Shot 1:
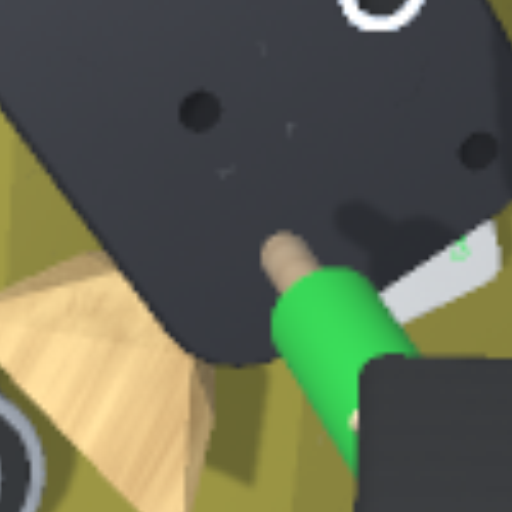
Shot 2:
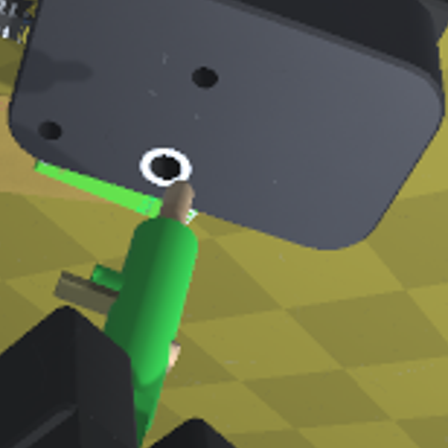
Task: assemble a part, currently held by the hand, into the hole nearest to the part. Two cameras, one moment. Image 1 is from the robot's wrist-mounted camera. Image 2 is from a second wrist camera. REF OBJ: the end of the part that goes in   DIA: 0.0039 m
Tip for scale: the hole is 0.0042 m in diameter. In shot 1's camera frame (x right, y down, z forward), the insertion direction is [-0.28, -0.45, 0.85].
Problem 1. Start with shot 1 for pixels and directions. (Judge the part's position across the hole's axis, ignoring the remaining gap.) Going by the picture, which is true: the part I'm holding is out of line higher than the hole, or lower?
lower

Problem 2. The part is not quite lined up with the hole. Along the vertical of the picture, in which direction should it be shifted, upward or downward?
Upward

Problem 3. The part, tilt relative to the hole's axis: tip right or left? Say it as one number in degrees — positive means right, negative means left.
-2

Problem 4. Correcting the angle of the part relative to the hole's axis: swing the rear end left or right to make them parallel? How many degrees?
Left, 2°

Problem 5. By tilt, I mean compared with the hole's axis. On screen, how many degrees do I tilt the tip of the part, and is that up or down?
4°, down

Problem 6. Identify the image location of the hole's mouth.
(199, 111)

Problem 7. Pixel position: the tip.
(278, 247)

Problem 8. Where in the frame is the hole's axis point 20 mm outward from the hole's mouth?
(256, 198)

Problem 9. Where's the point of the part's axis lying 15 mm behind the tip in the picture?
(341, 343)

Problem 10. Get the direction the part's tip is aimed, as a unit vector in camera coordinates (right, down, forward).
[-0.32, -0.50, 0.80]

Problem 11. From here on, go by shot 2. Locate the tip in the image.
(181, 186)

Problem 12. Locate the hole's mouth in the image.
(204, 77)

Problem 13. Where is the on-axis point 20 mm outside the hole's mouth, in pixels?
(192, 160)

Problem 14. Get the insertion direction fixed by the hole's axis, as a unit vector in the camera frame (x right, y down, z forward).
[0.22, -0.73, 0.65]

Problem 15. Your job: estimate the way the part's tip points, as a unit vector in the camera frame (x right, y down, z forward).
[0.29, -0.71, 0.64]

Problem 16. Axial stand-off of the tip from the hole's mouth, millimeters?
27 mm

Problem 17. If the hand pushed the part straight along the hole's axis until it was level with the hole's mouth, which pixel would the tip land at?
(198, 72)

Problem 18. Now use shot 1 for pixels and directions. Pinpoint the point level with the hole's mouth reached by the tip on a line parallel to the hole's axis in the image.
(200, 125)

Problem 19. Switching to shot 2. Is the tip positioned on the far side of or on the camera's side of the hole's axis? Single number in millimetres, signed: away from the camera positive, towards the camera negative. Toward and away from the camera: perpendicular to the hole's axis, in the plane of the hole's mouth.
-1

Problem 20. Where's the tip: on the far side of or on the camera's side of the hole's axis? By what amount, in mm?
Camera's side, 1 mm
